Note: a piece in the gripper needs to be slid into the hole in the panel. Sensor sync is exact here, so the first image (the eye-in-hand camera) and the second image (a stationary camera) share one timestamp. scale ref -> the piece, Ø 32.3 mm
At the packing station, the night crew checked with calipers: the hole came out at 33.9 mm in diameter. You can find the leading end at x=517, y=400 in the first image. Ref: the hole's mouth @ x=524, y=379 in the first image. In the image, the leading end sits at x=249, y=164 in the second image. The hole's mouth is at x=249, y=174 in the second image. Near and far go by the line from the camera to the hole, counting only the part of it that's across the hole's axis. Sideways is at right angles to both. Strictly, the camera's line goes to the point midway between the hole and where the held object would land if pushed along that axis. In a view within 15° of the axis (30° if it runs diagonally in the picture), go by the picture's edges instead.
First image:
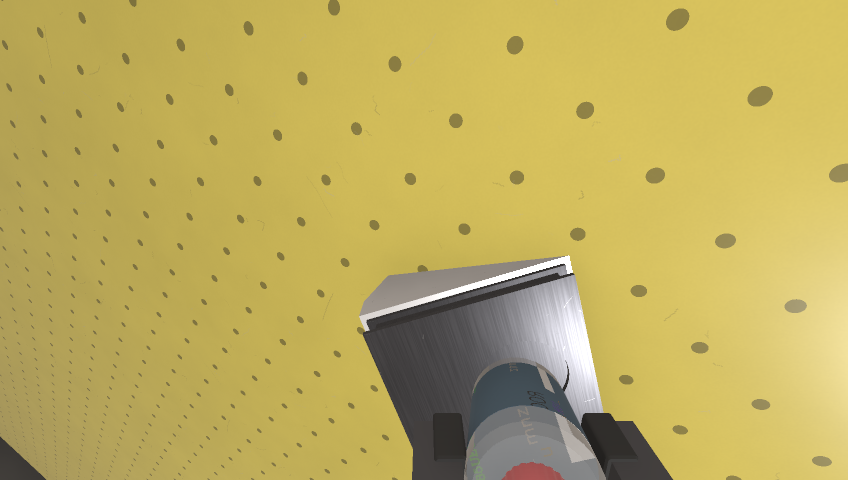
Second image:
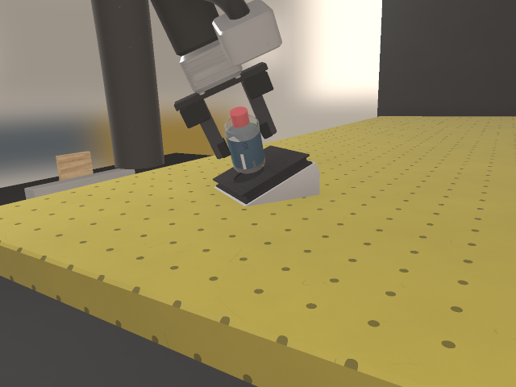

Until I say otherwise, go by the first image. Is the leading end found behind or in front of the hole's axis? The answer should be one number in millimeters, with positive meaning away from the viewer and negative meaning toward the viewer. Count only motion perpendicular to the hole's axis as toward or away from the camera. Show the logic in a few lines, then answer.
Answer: The first image: leading end at x=517, y=400, hole at x=524, y=379
The second image: leading end at x=249, y=164, hole at x=249, y=174
Let g be the gap along the axis, d the offset away from the first image's camera, and s the offset to the right in the first image
s ≈ -5.0 mm
In the first image it looks 5.9 mm out along the axis: 0.68 g + 0.73 d + 0.02 s = 5.9
In the second image it looks 8.3 mm out along the axis: 0.94 g + 0.32 d - 0.11 s = 8.3
Solving: g = 8.0 mm, d = 0.8 mm
So: +0.8

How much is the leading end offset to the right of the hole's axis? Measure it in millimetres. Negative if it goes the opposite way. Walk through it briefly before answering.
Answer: Leading end at x=517, y=400, hole at x=524, y=379
Gap along the axis ≈ 8.0 mm
Pushed straight in, it lands at x=512, y=384
Its miss has a component of 13.3 px to the left
Scale that way ≈ 2.66 px/mm
Offset = 13.3 / 2.66 = 5.0 mm
So: -5.0

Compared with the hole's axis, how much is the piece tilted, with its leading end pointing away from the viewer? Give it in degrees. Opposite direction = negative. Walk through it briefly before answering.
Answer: If it were straight, the piece would be seen about 45° from end-on
It's seen about 24° from end-on
Its rear end leans 45 - 24 = 21° toward the viewer, so its leading end points away from the viewer
So: +21

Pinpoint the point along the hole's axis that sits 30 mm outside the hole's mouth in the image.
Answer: x=551, y=450

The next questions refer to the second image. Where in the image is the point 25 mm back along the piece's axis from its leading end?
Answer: x=245, y=144

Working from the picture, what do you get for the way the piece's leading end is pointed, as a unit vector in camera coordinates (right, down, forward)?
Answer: [0.15, 0.74, 0.66]

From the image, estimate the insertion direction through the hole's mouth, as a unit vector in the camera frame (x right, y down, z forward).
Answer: [0.39, 0.84, 0.39]

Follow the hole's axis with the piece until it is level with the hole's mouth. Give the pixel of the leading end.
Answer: x=252, y=171
